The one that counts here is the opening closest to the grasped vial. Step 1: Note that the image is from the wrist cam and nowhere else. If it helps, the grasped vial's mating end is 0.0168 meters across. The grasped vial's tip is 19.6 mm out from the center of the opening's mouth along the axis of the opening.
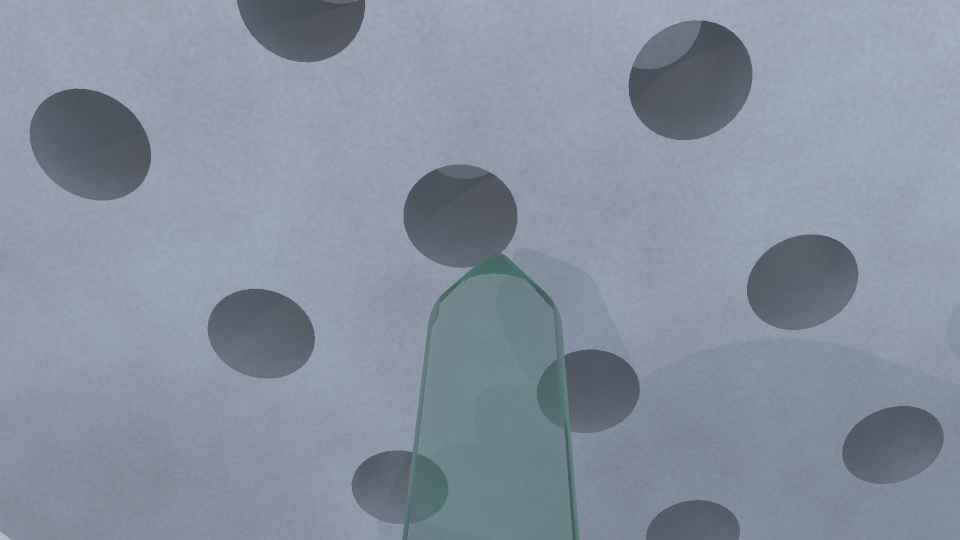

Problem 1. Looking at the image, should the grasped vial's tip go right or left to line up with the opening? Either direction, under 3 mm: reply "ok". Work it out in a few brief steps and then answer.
Tip at (496, 265), opening at (460, 217)
Gap along the axis ≈ 19.6 mm
Pushed straight in, it lands at (494, 206)
Its miss has a component of 34.3 px right
Scale that way ≈ 6.33 px/mm
Offset = 34.3 / 6.33 = 5.4 mm
Answer: left
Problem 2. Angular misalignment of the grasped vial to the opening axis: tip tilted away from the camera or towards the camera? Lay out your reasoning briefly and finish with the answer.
Tip at (496, 265)
30 mm back along its center line: (493, 408)
If it were straight, that would be at (499, 394)
The difference has a component of 14.0 px away from the camera
At about 7.24 px/mm, that's 14.0 / 7.24 = 1.9 mm
Its tail end leans asin(1.9 / 30) = 4° that way, so its tip points towards the camera
Answer: towards
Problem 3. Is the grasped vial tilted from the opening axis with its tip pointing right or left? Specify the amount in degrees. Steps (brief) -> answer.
Tip at (496, 265)
30 mm back along its center line: (493, 408)
If it were straight, that would be at (499, 394)
The difference has a component of 5.5 px left
At about 8.95 px/mm, that's 5.5 / 8.95 = 0.6 mm
Its tail end leans asin(0.6 / 30) = 1° that way, so its tip points right
Answer: right, 1°
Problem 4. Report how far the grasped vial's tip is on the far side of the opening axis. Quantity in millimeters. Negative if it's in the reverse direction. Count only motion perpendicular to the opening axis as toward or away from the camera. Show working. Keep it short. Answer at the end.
Tip at (496, 265), opening at (460, 217)
Gap along the axis ≈ 19.6 mm
Pushed straight in, it lands at (494, 206)
Its miss has a component of 12.1 px towards the camera
Scale that way ≈ 5.74 px/mm
Offset = 12.1 / 5.74 = 2.1 mm
Answer: -2.1
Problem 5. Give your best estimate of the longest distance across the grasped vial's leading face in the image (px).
30 px
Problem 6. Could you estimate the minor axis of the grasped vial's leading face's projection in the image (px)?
25 px
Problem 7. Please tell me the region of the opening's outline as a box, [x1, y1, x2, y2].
[403, 164, 517, 267]
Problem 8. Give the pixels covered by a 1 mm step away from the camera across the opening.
5.7
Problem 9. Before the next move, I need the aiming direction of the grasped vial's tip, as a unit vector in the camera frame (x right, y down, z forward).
[0.02, -0.54, 0.84]
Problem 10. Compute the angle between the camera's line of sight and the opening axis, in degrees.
26°
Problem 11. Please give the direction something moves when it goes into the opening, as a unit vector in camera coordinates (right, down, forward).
[0.00, -0.48, 0.87]
